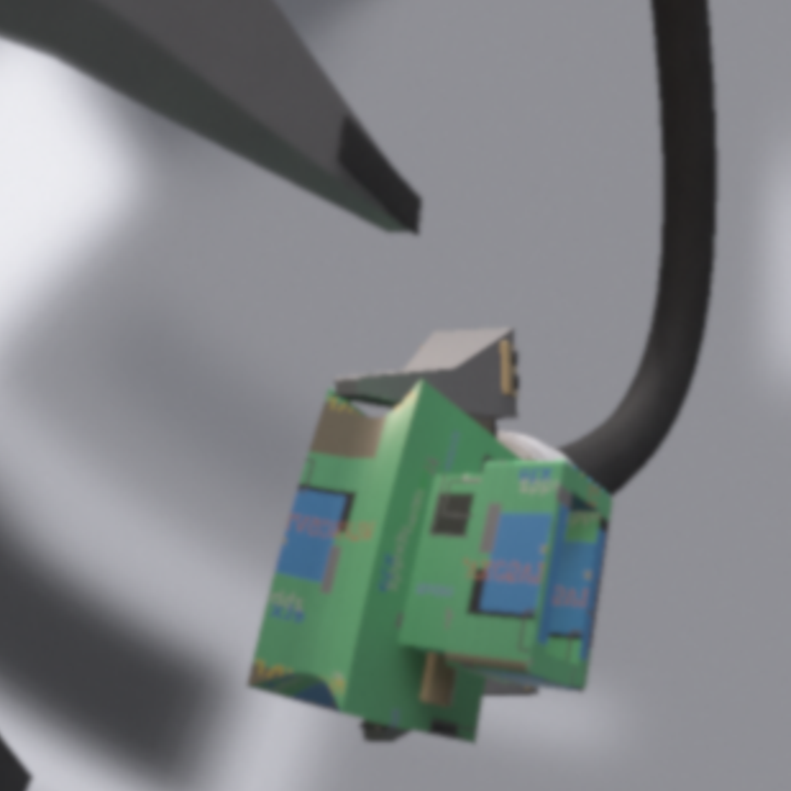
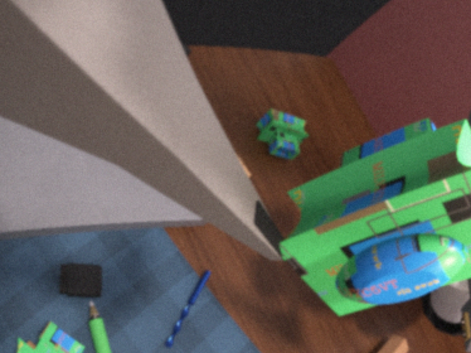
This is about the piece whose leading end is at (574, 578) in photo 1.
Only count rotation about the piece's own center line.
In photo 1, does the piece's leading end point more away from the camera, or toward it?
toward
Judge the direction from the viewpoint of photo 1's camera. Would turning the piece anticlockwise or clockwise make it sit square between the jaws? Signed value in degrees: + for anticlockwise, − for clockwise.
25
